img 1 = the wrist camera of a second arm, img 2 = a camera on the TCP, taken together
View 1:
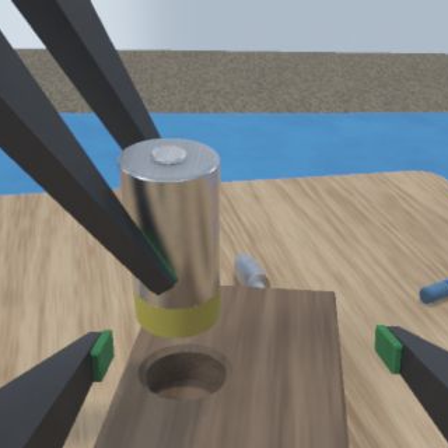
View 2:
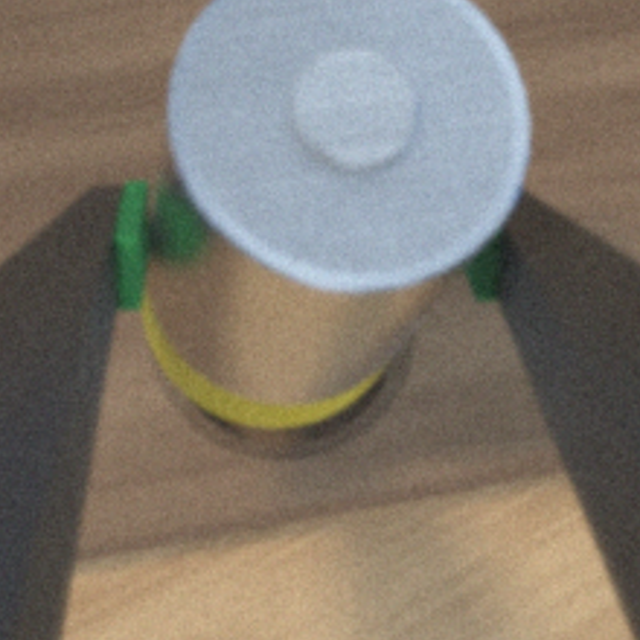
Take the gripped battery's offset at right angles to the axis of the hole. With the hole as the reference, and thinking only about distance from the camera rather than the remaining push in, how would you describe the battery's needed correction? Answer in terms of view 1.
Closer to the camera
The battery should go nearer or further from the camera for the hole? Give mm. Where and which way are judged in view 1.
Nearer, 2 mm.
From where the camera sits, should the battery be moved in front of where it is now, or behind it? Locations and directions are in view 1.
in front
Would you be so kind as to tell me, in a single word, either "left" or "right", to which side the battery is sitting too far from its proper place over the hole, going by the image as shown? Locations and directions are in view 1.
left
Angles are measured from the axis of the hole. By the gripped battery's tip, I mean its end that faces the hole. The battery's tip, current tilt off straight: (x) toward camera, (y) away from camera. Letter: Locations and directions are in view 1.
y
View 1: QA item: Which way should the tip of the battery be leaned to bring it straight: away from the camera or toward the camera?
The tip should be leaned 6.3° toward the camera.
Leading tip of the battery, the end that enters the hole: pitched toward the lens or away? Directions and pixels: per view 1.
Away
